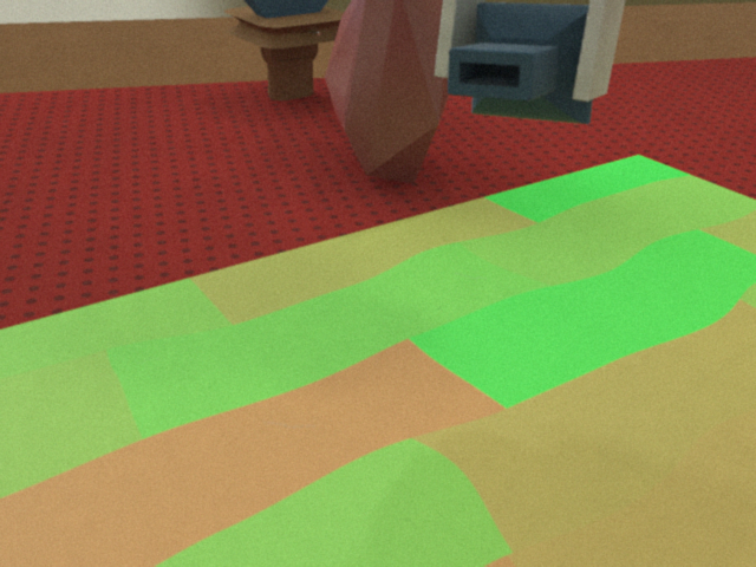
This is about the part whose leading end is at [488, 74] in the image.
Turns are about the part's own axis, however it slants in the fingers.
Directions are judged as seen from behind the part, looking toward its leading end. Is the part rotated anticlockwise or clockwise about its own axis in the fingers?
Clockwise

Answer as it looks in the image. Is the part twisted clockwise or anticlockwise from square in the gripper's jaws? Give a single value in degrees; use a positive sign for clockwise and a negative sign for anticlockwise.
-5
